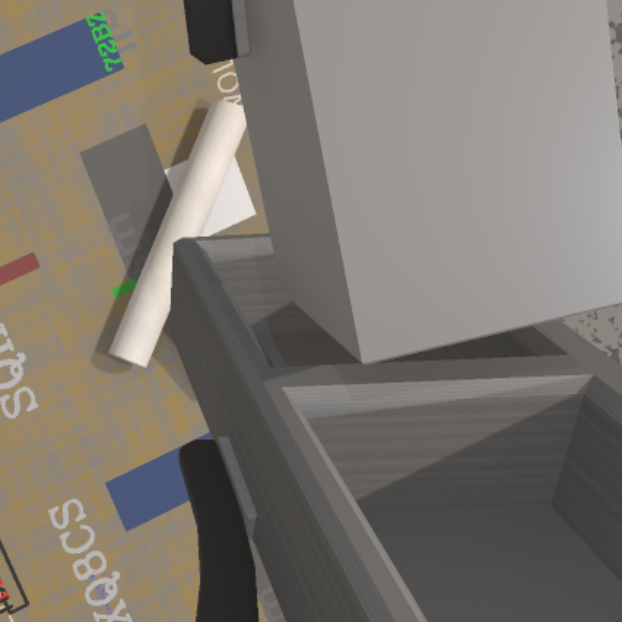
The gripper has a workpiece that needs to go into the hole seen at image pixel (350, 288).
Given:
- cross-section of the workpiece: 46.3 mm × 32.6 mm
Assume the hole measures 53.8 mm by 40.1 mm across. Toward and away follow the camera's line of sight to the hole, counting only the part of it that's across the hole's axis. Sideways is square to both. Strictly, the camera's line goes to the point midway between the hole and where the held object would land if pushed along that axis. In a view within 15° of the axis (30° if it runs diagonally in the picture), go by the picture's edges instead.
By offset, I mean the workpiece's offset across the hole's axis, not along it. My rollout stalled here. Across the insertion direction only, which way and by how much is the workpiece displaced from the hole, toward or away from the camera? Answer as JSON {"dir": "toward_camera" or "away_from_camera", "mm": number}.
{"dir": "toward_camera", "mm": 21.2}

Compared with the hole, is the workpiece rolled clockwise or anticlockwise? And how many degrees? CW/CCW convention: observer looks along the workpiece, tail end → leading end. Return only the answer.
3 degrees clockwise

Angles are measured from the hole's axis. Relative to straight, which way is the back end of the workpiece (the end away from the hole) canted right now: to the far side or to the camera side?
Far side

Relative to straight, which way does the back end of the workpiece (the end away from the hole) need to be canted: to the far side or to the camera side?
Camera side

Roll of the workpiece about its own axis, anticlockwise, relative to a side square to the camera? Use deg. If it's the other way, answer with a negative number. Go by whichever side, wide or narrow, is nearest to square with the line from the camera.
18

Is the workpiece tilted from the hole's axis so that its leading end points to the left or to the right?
Right

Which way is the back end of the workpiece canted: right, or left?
It's canted left.

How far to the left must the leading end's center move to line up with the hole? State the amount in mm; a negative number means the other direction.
11.5

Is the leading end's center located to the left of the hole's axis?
No
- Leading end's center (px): [426, 297]
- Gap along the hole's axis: 8.4 mm
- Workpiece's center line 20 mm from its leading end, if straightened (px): [451, 166]
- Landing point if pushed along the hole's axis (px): [416, 346]
